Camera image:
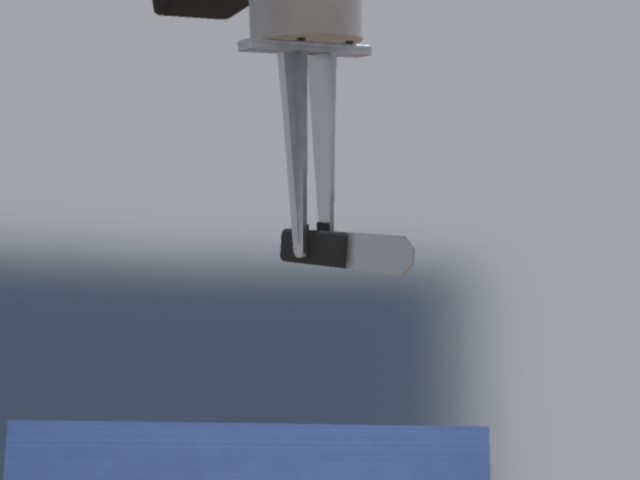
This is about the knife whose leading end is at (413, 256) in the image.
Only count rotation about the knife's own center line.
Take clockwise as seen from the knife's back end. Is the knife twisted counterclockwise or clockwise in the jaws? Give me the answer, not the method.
counterclockwise
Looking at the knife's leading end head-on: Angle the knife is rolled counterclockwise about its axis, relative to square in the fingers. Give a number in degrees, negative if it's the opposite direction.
-7
